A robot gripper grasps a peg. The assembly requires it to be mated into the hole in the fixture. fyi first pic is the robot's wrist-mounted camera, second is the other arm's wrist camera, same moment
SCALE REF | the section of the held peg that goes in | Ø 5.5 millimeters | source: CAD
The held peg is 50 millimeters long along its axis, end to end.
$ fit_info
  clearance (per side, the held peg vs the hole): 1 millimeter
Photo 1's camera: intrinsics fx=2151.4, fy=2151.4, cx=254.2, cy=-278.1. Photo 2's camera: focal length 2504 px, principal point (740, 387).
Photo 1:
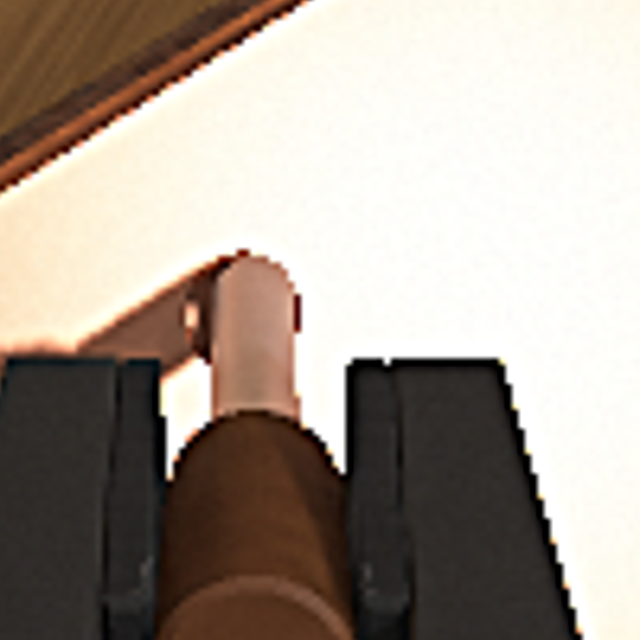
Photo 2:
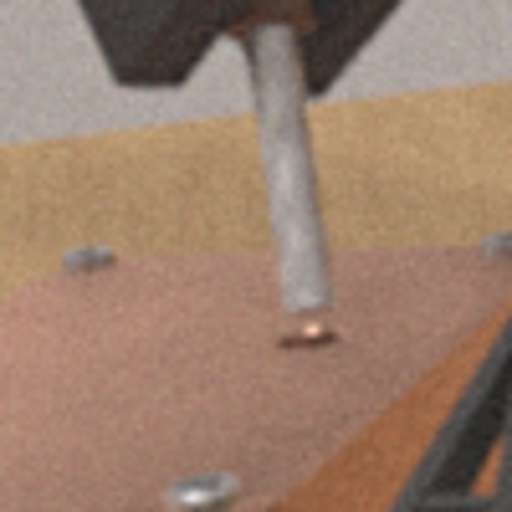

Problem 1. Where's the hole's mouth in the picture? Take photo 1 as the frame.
(242, 313)
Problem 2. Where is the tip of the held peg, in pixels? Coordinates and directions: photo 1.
(254, 292)
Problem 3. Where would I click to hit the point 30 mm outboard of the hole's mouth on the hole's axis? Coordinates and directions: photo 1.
(365, 318)
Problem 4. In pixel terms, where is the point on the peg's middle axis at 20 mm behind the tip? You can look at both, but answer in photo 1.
(254, 411)
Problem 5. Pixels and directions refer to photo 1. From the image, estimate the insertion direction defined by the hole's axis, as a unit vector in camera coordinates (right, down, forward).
[-0.24, 0.25, 0.94]
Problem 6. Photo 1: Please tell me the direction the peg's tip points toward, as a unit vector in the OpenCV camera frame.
[0.00, -0.10, 1.00]
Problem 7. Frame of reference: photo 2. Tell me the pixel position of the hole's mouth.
(308, 337)
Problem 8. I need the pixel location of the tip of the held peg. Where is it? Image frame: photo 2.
(311, 311)
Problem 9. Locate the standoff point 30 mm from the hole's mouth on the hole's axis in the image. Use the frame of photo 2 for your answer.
(267, 58)
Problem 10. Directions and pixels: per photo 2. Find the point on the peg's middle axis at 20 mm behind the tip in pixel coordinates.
(284, 128)
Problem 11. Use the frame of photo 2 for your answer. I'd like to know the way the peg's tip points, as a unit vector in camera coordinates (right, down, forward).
[0.17, 0.98, -0.13]
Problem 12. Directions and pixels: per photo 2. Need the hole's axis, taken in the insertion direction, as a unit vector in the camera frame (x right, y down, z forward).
[0.09, 0.95, 0.29]
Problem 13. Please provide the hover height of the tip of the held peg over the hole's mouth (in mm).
3
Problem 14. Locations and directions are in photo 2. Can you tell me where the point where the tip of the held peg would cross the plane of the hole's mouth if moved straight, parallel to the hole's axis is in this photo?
(315, 339)
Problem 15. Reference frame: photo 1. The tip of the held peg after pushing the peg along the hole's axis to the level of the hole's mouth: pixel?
(244, 292)
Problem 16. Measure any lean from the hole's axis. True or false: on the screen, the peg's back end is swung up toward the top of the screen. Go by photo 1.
False
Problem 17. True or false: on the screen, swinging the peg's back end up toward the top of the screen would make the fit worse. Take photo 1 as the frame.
False
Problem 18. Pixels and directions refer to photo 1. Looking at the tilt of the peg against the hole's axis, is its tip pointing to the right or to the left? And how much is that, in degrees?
13° right
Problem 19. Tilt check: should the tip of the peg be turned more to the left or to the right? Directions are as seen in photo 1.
left
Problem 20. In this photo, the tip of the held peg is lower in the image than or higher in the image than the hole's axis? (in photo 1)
higher
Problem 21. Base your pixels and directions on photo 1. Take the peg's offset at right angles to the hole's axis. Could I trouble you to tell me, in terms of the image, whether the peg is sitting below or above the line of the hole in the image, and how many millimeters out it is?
Above, 1 mm
